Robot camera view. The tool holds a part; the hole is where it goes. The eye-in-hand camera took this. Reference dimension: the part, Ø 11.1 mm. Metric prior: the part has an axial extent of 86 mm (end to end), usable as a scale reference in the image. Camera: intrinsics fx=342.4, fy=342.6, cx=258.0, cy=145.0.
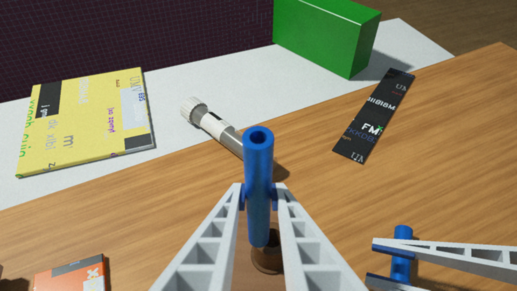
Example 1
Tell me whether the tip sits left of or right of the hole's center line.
Left
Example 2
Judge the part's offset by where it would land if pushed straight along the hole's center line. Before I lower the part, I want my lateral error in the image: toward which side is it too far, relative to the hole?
The left.
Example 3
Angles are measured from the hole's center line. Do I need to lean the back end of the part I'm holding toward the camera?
No.
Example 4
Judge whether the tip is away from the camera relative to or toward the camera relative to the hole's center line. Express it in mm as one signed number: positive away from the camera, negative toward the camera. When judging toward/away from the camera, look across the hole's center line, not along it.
-6.3
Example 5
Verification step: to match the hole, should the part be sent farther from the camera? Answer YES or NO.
YES
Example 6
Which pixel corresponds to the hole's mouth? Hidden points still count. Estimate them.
(271, 237)
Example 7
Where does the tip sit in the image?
(258, 237)
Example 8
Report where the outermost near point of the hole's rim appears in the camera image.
(271, 247)
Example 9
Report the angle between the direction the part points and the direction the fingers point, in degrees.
51°
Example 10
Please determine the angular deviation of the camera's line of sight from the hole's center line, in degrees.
28°
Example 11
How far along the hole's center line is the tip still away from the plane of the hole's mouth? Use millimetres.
10.9 mm
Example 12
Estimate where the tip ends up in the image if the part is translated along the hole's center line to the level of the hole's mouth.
(258, 247)
